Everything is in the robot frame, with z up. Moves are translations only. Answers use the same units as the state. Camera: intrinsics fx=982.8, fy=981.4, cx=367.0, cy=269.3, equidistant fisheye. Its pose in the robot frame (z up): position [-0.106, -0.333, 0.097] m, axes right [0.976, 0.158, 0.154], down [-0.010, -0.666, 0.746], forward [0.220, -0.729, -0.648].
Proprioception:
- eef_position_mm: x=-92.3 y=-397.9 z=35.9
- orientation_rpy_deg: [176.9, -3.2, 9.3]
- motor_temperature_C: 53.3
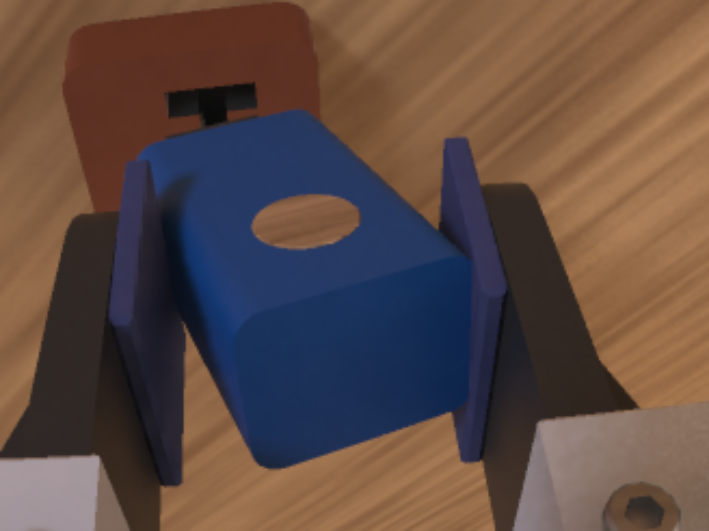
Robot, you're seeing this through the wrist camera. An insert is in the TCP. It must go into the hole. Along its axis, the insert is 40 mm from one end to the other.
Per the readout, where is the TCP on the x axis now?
-92.3 mm
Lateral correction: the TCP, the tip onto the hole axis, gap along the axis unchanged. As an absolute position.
x=-92.0 y=-399.9 z=35.9
